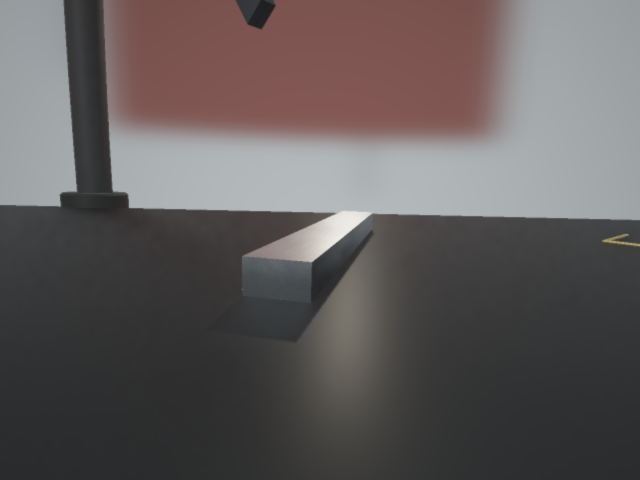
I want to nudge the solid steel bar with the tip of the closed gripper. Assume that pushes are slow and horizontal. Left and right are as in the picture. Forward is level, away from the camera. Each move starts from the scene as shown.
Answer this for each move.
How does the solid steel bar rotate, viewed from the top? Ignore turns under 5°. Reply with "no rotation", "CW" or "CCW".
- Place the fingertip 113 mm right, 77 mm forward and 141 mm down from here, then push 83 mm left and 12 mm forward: CCW
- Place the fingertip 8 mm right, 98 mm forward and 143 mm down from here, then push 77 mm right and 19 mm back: CW
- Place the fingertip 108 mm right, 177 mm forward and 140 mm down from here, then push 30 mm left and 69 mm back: no rotation
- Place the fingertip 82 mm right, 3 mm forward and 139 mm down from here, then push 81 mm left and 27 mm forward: CW
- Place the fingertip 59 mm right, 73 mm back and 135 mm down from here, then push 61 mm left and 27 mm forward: CW
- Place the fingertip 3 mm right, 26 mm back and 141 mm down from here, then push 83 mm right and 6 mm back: CCW
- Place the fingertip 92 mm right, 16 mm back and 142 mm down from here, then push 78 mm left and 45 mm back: CW
